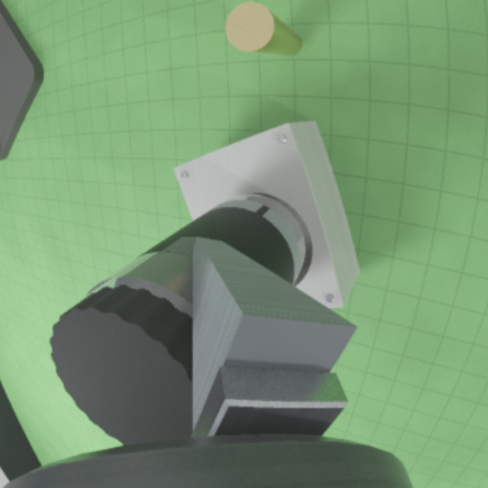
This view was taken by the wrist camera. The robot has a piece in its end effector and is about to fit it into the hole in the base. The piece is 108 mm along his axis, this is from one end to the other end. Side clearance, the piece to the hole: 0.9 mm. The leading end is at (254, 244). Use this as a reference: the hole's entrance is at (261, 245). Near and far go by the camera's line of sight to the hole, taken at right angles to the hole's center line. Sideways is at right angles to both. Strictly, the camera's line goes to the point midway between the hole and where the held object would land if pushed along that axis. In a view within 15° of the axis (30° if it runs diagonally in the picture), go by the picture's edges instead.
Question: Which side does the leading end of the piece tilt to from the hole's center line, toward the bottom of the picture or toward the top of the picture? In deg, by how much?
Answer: up, 5°
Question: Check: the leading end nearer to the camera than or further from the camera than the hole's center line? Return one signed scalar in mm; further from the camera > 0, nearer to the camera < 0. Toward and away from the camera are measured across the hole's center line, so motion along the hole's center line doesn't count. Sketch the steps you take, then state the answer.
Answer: Leading end at (254, 244), hole at (261, 245)
Gap along the axis ≈ 4.3 mm
Pushed straight in, it lands at (258, 241)
Its miss has a component of 0.3 px further from the camera
Scale that way ≈ 1.74 px/mm
Offset = 0.3 / 1.74 = 0.2 mm
=> 0.2
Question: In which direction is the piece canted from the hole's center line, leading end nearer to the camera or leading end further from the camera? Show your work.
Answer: Leading end at (254, 244)
50 mm back along its center line: (213, 290)
If it were straight, that would be at (196, 288)
The difference has a component of 10.7 px nearer to the camera
At about 2.0 px/mm, that's 10.7 / 2.0 = 5.4 mm
Its rear end leans asin(5.4 / 50) = 6° that way, so its leading end points further from the camera
=> further
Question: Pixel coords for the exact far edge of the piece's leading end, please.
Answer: (222, 269)
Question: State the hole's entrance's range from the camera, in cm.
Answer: 18.1 cm
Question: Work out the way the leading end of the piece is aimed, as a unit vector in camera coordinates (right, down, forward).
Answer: [0.45, -0.40, 0.80]
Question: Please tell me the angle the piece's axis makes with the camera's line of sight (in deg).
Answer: 27°
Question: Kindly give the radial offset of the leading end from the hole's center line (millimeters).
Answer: 2.5 mm
